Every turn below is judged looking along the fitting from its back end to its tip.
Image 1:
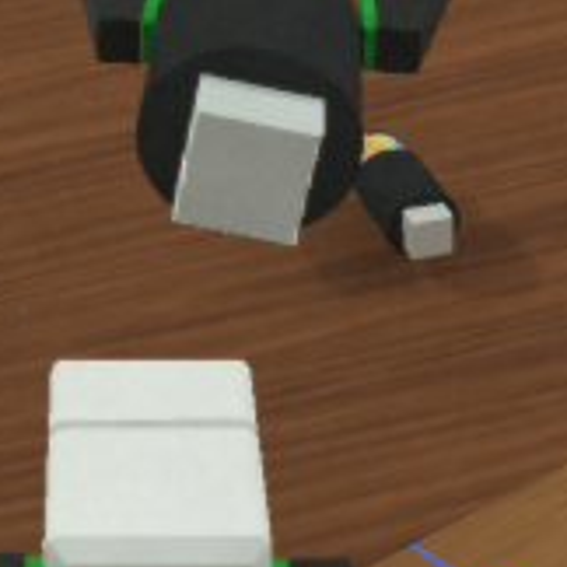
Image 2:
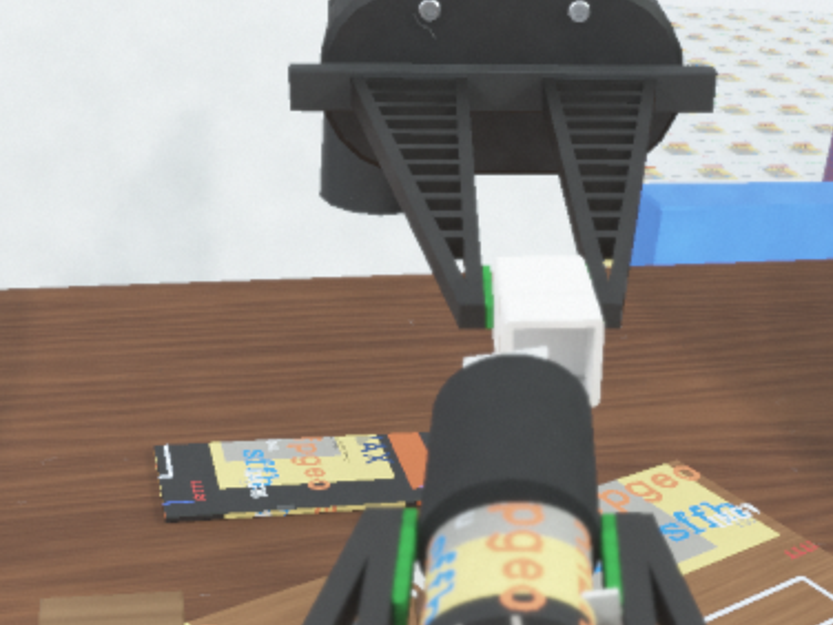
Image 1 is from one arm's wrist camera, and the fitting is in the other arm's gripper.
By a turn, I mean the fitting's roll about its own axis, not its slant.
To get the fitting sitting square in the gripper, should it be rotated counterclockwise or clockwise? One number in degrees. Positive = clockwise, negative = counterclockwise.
10
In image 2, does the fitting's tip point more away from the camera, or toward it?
Away
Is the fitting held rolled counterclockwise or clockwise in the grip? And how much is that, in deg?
10° counterclockwise
